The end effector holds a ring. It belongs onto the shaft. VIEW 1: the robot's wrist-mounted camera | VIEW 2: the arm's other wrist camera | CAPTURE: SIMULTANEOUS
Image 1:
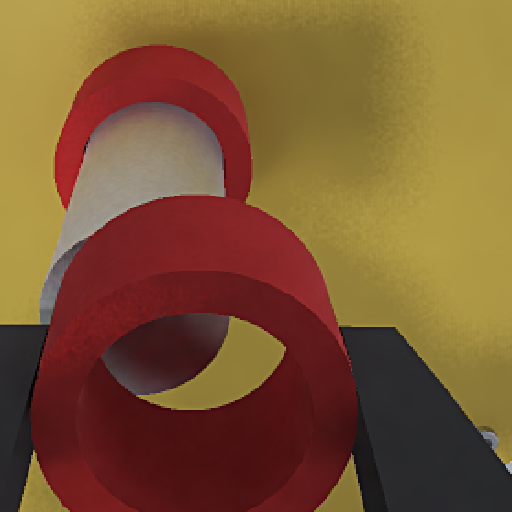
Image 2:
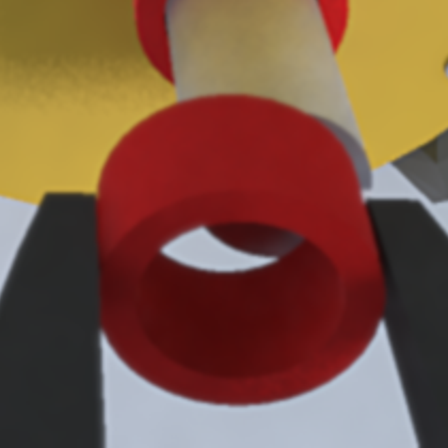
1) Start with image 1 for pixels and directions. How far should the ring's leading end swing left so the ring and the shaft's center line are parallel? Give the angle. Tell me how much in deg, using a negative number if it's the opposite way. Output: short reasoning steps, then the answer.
Leading end at x=193, y=321
10 mm back along its center line: x=194, y=386
If it were straight, that would be at x=191, y=390
The difference has a component of 2.8 px right
At about 11.56 px/mm, that's 2.8 / 11.56 = 0.2 mm
Its tail end leans asin(0.2 / 10) = 1° that way, so its leading end points left
Final answer: -1

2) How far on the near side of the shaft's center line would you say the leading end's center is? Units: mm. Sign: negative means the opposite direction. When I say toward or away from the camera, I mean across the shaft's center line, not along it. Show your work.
Image 1: leading end at x=193, y=321, shaft at x=135, y=312
Image 2: leading end at x=226, y=198, shaft at x=280, y=186
Let g be the gap along the axis, d the offset away from image 1's camera, and s the offset to the right in image 1
s ≈ 5.7 mm
In image 1 it looks 0.2 mm out along the axis: 0.55 g + 0.83 d - 0.05 s = 0.2
In image 2 it looks 0.2 mm out along the axis: 0.64 g - 0.73 d - 0.24 s = 0.2
Solving: g = 1.8 mm, d = -0.6 mm
Final answer: 0.6

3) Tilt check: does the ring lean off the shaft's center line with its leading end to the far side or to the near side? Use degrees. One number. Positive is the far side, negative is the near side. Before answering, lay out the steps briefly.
If it were straight, the ring would be seen about 34° from end-on
It's seen about 32° from end-on
Its tail end leans 34 - 32 = 2° to the near side, so its leading end points to the far side
Final answer: 2

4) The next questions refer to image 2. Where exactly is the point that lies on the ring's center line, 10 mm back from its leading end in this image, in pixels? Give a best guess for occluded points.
x=235, y=269

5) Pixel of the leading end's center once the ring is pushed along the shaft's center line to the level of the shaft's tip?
x=224, y=187

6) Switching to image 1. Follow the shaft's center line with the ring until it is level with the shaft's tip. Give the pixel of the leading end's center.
x=193, y=310
